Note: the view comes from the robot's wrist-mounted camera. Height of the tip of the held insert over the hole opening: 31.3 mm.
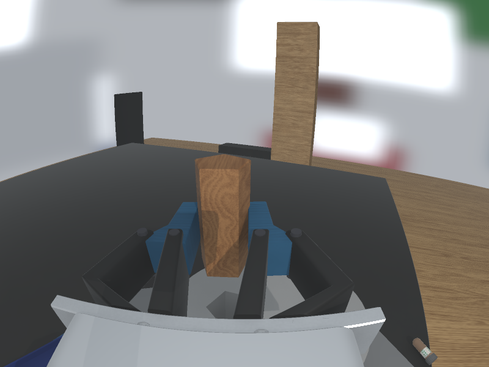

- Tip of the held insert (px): (224, 264)
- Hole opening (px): (232, 307)
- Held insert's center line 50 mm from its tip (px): (221, 181)
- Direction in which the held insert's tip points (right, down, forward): [-0.01, 0.93, 0.37]
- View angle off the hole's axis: 42 deg
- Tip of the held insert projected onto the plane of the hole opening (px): (225, 301)

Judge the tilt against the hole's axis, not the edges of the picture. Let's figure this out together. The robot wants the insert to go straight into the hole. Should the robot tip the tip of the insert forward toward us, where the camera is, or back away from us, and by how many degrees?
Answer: Forward toward us, 2 degrees.

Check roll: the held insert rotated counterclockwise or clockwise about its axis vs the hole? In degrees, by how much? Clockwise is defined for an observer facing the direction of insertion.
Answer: Clockwise, 20 deg

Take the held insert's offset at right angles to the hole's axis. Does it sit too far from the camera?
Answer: Yes.

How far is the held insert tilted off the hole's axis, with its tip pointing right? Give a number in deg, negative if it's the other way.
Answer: 1
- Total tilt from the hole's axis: 2 deg
